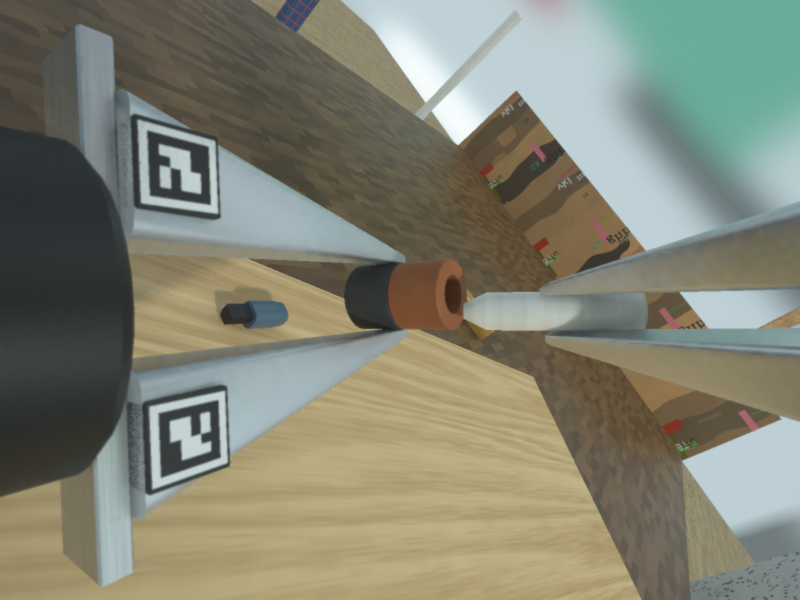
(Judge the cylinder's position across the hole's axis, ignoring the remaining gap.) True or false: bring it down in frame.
False
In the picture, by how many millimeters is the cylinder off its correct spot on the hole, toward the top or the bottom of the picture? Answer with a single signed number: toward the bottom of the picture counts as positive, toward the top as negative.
+5.8 mm
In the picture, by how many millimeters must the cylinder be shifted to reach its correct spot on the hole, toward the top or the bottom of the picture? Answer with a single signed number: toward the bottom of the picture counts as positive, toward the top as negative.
-5.8 mm
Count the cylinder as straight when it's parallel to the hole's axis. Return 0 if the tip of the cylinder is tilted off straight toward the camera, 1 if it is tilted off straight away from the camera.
0
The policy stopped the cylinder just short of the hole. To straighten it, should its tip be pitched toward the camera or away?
Its tip should be pitched away from the camera.
